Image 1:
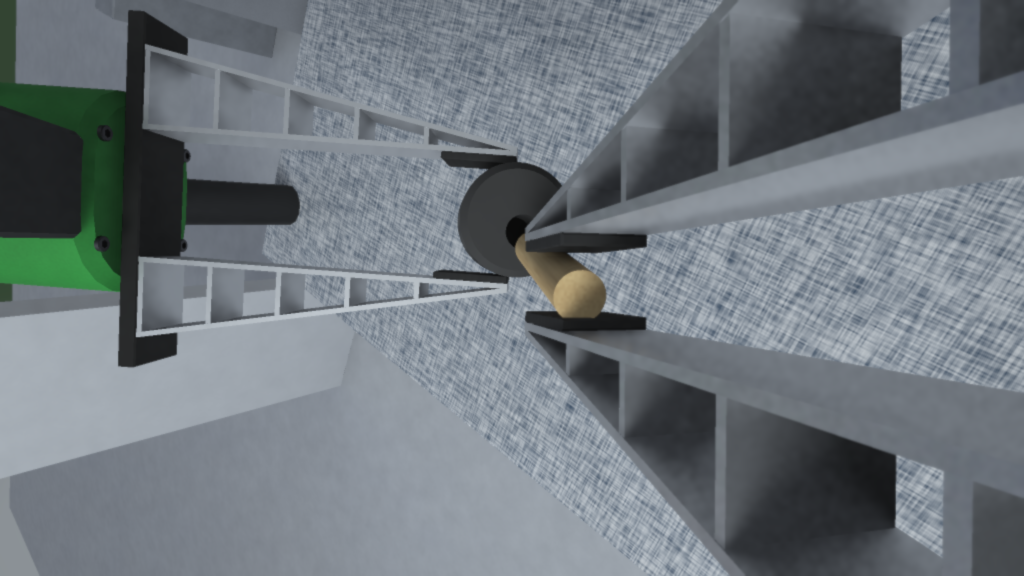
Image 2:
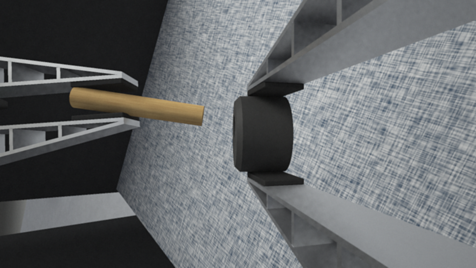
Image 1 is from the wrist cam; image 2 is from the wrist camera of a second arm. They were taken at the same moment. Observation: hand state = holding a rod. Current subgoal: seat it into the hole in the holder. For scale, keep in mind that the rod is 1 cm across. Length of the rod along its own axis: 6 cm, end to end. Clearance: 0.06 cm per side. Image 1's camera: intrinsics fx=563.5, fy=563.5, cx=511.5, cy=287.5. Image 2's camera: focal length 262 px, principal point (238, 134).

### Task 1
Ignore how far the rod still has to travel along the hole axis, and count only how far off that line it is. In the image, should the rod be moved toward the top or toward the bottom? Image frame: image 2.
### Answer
Bottom
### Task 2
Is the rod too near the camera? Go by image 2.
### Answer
No
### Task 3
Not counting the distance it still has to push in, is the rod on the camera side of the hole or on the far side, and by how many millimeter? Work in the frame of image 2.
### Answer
On the far side, 1.0 mm.
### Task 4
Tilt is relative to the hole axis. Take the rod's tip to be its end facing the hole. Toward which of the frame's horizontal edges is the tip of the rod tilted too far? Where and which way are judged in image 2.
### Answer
Toward the bottom edge
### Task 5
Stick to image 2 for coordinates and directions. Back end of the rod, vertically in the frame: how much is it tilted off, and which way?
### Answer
8°, up
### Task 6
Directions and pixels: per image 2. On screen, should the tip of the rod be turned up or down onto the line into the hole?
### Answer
up
